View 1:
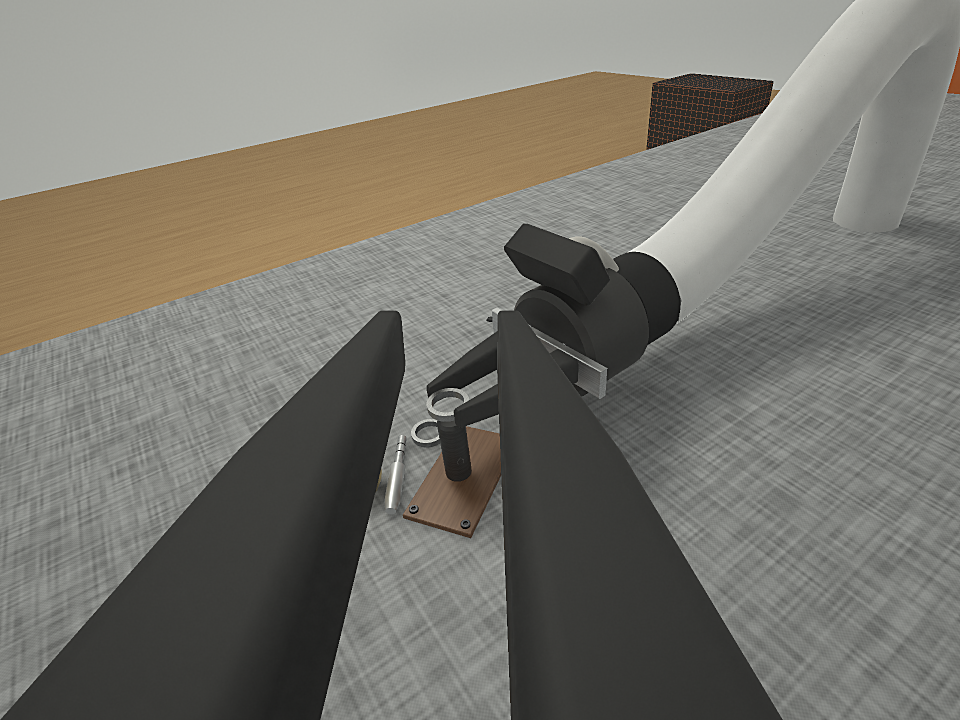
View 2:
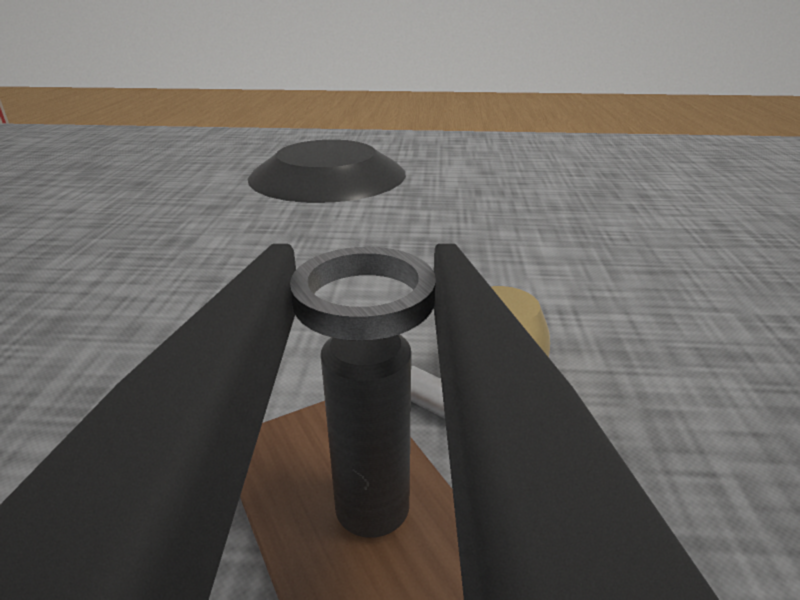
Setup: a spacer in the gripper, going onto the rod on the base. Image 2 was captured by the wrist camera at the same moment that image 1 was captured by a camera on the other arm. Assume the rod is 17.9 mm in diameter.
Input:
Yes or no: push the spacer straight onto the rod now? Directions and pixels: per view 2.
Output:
Yes. It's lined up and straight, so guide it straight on.
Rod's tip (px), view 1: [450, 419]
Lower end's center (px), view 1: [448, 407]
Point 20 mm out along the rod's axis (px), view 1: [446, 395]
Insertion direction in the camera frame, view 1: [0.08, 0.80, 0.59]
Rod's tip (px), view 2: [365, 343]
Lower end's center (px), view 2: [364, 301]
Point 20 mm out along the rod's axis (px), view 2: [361, 250]
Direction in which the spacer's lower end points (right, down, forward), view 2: [0.00, 0.86, 0.51]
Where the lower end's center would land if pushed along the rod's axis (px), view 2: [366, 343]
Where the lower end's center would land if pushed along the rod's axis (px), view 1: [450, 419]
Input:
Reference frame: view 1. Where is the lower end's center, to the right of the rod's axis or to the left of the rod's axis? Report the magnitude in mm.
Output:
Right, 0.1 mm
